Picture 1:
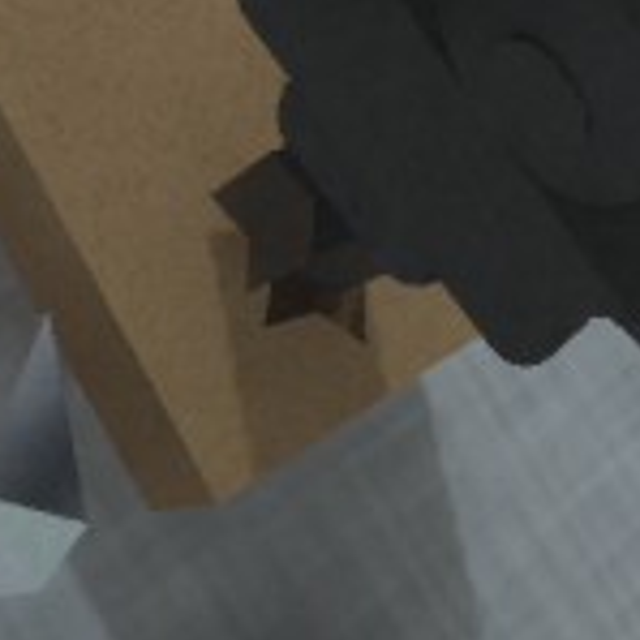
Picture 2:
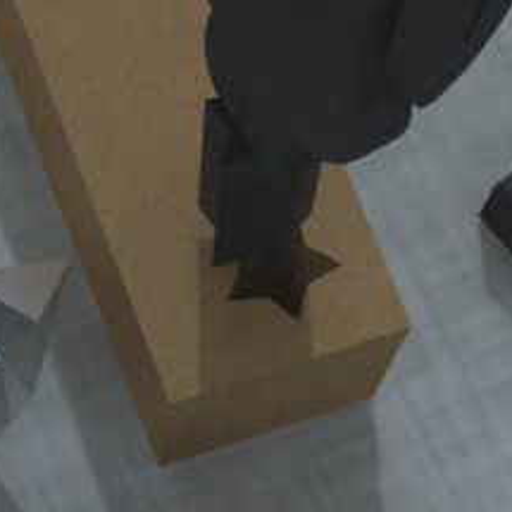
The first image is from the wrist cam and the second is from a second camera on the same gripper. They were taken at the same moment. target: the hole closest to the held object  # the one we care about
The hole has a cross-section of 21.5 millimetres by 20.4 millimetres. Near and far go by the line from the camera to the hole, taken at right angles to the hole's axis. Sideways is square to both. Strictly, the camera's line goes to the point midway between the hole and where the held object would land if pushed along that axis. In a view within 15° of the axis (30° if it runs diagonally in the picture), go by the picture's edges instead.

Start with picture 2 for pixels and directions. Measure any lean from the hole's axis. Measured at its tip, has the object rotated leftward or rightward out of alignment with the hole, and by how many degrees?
Rightward, 5°

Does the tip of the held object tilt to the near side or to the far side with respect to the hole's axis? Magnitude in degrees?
1° to the near side

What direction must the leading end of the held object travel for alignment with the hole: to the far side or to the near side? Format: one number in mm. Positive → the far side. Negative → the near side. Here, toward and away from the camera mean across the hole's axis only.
-2.8

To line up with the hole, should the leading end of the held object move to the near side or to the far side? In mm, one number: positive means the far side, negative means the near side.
-2.8

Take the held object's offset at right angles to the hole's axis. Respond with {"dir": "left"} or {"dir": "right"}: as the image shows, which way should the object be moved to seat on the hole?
{"dir": "right"}

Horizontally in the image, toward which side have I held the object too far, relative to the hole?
The left.

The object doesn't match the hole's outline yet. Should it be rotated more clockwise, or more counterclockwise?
It should be rotated more clockwise.

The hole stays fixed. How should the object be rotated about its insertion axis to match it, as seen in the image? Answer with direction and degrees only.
clockwise 9 degrees
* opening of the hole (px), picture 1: (321, 259)
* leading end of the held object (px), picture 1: (288, 224)
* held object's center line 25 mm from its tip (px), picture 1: (378, 171)
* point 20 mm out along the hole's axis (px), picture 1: (406, 227)
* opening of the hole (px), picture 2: (277, 264)
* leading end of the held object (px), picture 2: (251, 230)
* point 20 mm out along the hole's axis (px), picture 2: (306, 167)
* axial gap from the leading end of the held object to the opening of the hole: 2.6 mm
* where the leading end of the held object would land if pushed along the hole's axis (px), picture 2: (248, 241)
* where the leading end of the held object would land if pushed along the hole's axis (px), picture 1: (278, 228)

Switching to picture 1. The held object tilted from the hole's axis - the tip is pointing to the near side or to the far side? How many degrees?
4° to the far side
